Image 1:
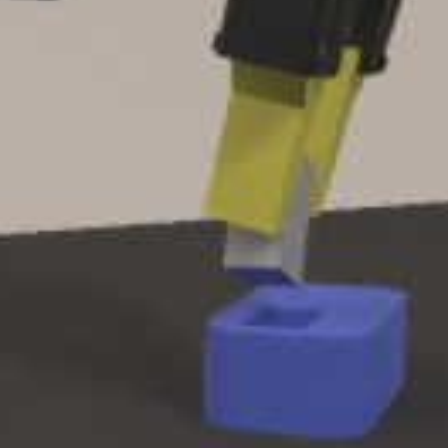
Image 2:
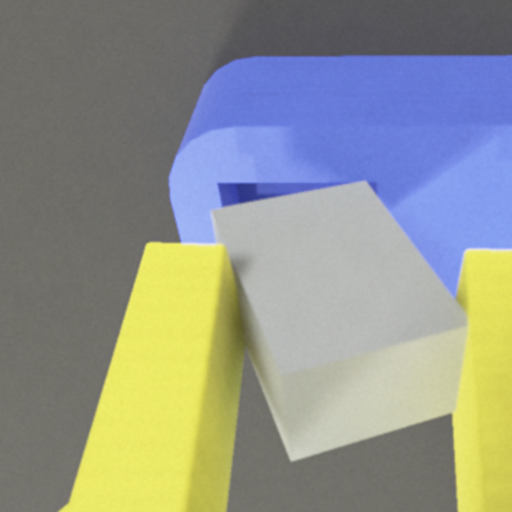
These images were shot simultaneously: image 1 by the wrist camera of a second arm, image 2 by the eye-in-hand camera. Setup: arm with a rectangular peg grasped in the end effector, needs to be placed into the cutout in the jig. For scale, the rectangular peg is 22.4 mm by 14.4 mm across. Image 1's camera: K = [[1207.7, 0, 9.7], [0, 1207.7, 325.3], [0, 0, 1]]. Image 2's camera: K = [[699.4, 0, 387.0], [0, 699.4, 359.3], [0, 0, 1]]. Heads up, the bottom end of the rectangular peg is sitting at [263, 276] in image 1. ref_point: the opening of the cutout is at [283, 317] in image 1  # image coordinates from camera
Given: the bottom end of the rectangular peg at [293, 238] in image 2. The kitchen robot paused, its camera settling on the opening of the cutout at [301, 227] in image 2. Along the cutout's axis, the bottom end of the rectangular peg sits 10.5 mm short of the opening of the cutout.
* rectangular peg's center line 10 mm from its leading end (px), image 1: [267, 239]
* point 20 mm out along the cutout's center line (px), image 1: [284, 241]
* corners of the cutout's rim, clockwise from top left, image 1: [238, 324], [263, 307], [325, 311], [304, 329]
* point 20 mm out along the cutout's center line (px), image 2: [291, 309]
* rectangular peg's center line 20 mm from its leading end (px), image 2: [340, 322]
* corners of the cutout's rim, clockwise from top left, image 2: [217, 182], [377, 182], [378, 267], [233, 268]
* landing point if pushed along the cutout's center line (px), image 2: [299, 198]
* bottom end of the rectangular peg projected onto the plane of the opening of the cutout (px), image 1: [262, 316]
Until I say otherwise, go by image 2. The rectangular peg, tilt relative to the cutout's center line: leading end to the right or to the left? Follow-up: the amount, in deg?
left, 21.4°
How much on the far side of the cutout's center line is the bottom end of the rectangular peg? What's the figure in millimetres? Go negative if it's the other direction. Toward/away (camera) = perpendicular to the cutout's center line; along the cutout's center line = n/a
-5.3
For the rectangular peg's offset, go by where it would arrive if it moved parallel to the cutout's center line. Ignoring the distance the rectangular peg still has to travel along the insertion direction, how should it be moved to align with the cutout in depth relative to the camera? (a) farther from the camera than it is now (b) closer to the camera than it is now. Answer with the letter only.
a
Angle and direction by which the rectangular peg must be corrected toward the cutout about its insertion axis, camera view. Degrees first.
1.8° counterclockwise
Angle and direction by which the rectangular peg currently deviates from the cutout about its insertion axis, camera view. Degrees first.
1.8° clockwise
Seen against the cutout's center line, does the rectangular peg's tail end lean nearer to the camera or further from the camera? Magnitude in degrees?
nearer, 5.0°
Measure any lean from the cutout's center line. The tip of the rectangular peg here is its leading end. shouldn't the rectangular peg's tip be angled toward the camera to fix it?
yes
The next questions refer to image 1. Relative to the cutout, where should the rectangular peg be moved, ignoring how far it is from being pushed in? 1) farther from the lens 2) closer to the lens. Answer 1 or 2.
2
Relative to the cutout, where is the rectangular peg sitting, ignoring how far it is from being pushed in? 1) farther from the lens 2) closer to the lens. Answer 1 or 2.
1
